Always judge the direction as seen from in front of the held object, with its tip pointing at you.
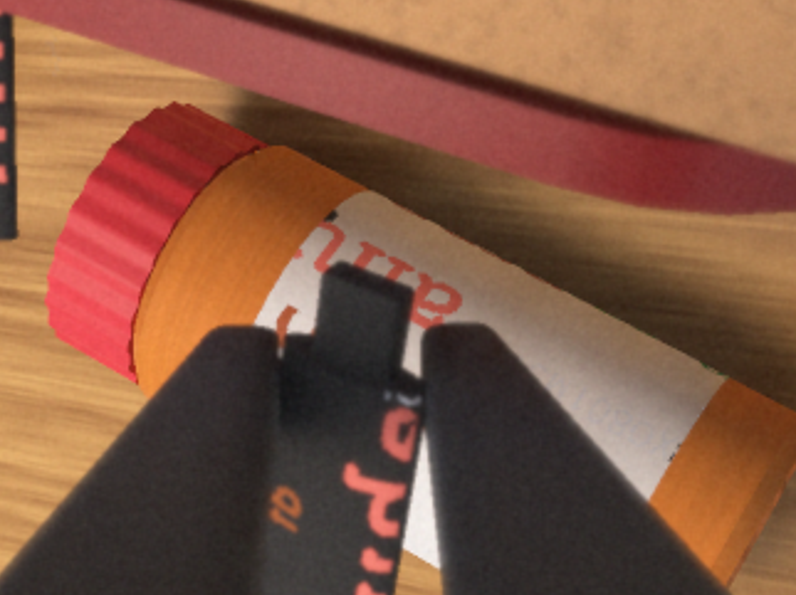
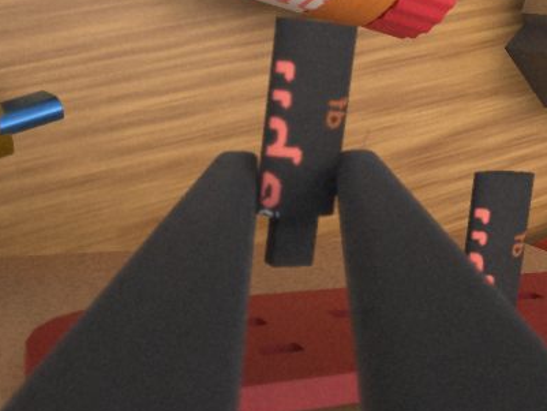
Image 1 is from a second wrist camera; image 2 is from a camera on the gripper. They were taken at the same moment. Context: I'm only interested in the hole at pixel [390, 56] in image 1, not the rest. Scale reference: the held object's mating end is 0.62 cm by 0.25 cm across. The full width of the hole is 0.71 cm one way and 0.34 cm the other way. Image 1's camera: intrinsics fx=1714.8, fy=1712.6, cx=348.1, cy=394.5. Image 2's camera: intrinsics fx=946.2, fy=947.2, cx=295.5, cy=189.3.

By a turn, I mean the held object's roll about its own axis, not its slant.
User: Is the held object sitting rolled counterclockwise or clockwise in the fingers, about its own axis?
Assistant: clockwise
